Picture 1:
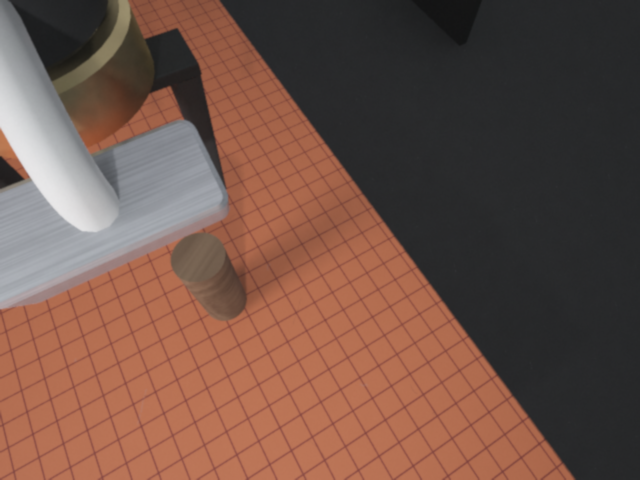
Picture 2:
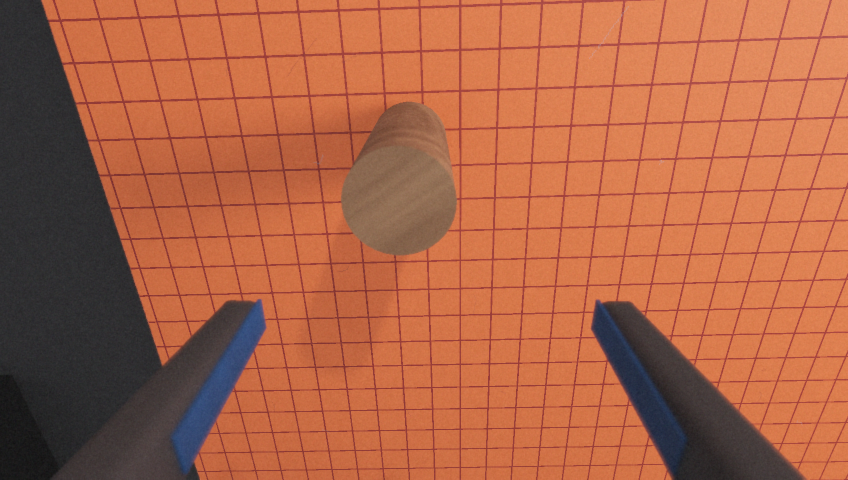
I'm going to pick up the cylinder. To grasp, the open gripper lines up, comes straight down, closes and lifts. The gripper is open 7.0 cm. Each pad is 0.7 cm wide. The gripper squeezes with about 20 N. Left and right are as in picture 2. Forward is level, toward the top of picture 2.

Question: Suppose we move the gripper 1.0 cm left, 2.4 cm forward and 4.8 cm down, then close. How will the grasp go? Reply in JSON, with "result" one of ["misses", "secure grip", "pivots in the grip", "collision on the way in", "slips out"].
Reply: {"result": "misses"}

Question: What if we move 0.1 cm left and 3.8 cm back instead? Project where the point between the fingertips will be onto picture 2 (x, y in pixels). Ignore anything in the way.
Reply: (424, 444)

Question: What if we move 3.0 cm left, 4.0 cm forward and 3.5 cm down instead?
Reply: (308, 98)

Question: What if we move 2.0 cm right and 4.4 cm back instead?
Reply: (505, 462)

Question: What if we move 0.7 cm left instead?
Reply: (395, 313)
